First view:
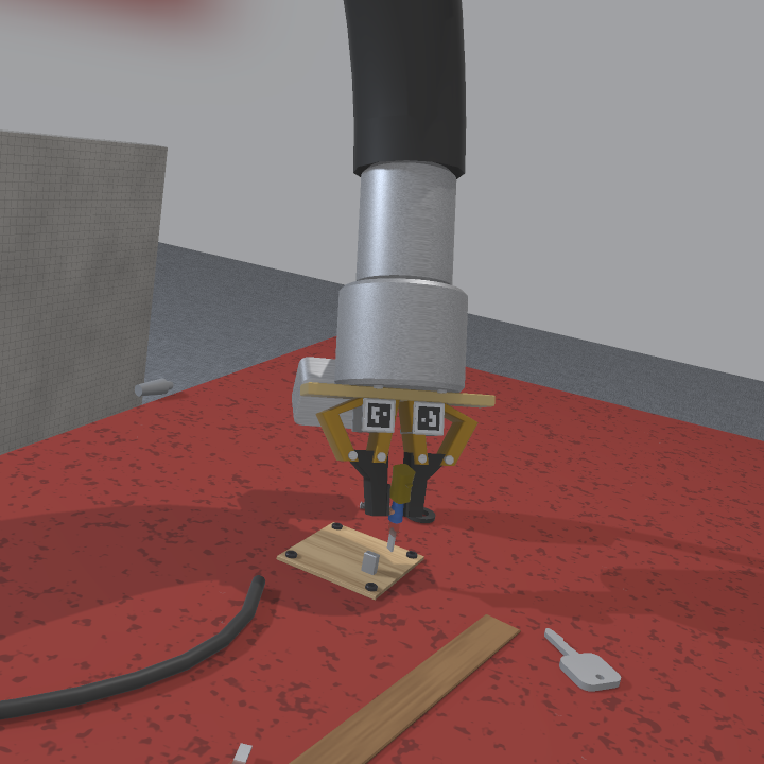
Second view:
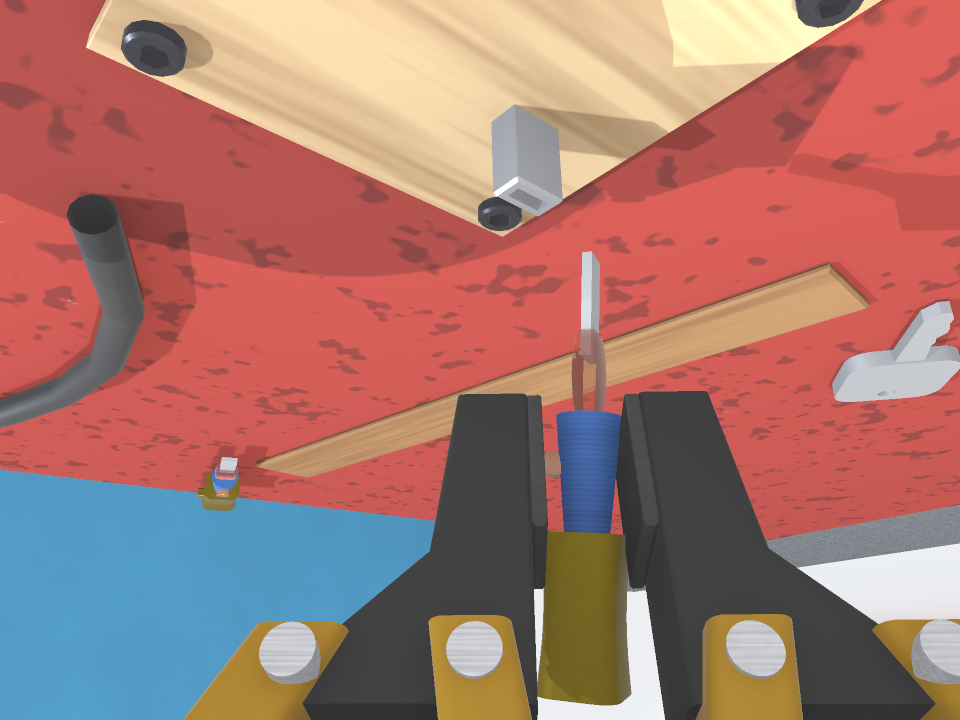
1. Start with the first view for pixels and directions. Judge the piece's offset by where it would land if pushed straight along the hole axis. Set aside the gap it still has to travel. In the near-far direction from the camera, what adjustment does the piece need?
Move it farther from the camera.
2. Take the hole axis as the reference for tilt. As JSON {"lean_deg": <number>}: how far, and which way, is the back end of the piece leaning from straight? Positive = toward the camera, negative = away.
{"lean_deg": 10}
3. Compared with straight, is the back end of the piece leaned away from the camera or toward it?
Toward the camera
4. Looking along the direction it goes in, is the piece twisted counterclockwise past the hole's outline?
No.
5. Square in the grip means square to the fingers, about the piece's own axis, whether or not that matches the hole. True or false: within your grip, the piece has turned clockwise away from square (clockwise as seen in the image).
False
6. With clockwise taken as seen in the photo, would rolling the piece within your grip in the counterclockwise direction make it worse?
Yes
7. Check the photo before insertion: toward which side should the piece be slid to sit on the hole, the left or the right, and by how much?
The left, 8.9 mm
